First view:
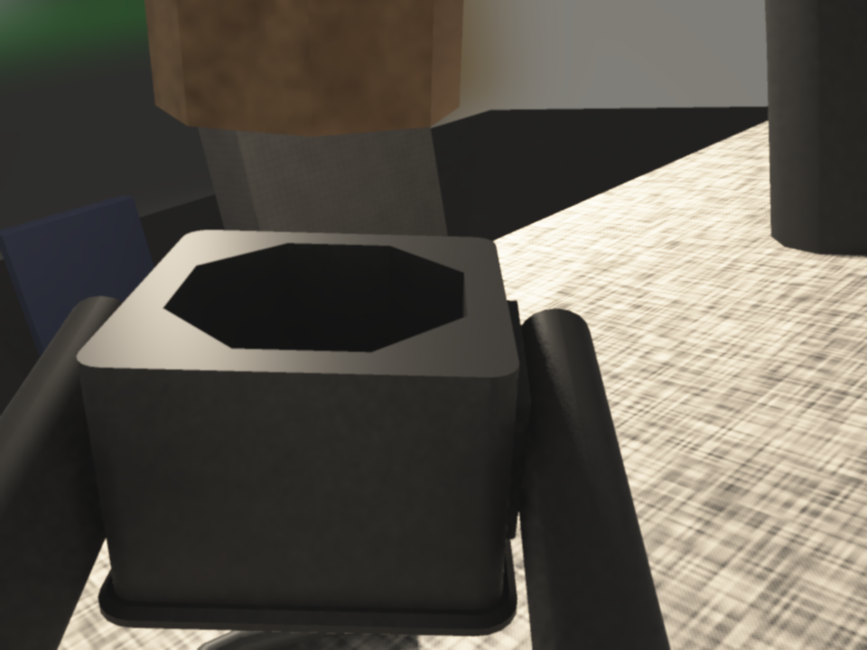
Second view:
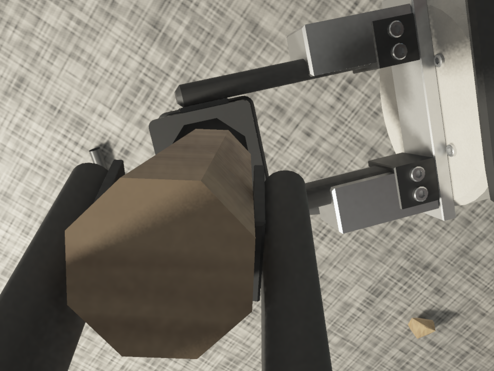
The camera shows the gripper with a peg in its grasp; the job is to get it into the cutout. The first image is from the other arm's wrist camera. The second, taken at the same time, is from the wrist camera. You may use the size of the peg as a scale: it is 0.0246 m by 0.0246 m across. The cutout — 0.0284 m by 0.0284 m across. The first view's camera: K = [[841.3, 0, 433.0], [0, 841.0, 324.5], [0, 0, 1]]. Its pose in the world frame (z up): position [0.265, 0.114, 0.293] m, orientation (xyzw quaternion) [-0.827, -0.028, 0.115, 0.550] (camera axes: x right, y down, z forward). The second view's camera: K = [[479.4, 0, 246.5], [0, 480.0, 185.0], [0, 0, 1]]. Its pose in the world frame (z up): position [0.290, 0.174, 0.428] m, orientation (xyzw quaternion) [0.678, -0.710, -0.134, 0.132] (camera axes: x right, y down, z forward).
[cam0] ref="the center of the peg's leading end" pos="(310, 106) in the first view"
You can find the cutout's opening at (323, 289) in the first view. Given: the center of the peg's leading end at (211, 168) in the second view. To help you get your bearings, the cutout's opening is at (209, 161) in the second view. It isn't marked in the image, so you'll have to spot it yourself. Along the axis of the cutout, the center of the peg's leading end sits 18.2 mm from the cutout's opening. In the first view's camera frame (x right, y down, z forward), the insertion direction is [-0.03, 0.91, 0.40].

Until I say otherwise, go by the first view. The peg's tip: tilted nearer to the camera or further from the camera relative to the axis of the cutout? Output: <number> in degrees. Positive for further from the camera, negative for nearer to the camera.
0

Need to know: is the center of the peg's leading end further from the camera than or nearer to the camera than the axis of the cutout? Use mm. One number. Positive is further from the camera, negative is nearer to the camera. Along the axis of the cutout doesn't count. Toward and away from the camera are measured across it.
-1.9

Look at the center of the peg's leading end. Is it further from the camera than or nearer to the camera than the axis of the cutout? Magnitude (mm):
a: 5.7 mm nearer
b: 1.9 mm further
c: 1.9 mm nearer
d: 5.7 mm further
c

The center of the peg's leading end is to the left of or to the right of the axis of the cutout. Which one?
Left

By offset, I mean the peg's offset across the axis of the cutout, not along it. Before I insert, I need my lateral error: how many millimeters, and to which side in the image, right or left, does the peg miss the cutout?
0.6 mm, left

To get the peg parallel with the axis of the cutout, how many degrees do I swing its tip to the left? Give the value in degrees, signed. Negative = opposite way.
0
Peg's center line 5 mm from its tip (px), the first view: (309, 46)
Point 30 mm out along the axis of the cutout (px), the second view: (201, 175)
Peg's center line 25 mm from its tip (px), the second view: (204, 182)
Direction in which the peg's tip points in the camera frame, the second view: [0.00, -0.18, 0.98]
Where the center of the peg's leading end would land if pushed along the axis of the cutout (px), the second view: (215, 160)
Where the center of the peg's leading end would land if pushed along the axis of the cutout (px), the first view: (317, 296)
